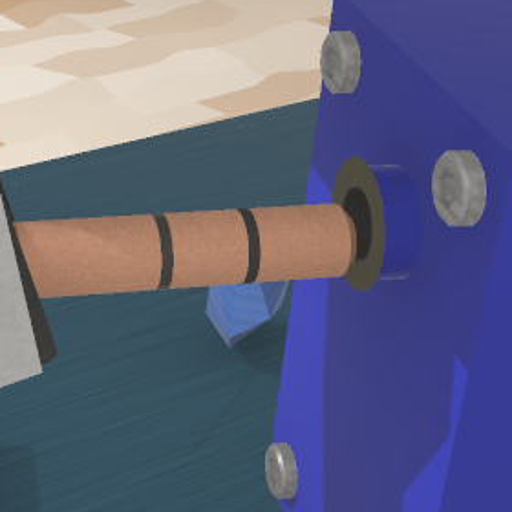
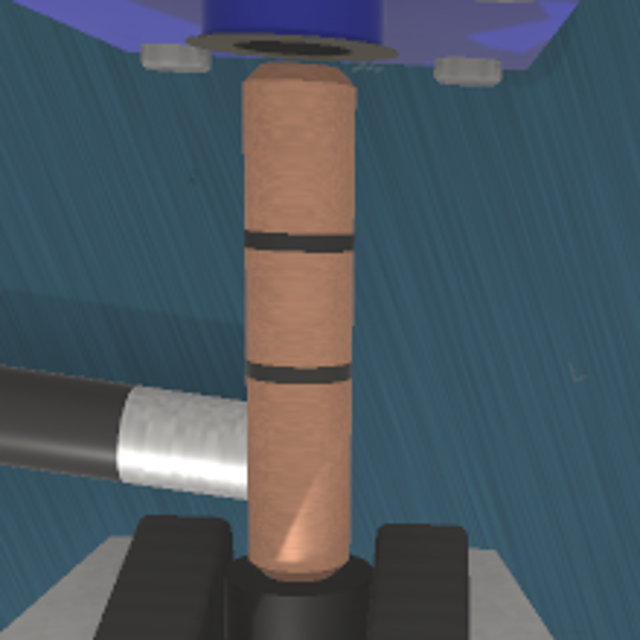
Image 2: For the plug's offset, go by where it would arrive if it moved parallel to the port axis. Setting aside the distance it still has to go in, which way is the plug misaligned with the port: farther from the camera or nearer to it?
Farther
